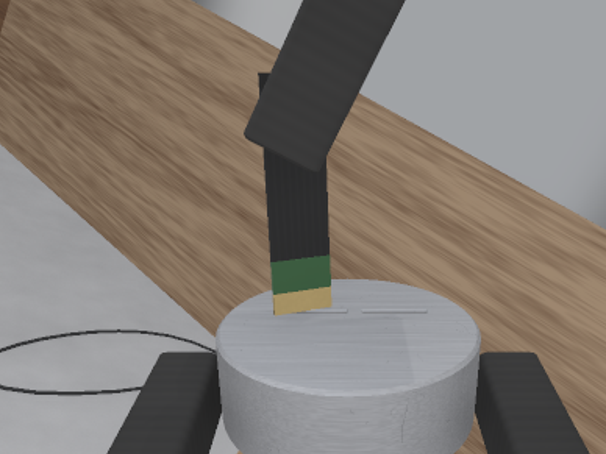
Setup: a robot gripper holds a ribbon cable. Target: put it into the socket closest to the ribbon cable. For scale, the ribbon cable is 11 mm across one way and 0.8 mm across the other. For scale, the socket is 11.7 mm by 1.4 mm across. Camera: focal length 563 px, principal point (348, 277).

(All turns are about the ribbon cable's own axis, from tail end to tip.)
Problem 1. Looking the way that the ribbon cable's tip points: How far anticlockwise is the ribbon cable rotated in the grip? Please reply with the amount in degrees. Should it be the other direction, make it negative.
22.8
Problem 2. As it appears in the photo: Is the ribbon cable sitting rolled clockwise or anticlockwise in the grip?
anticlockwise
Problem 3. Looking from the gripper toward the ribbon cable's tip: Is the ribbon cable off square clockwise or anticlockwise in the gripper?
anticlockwise
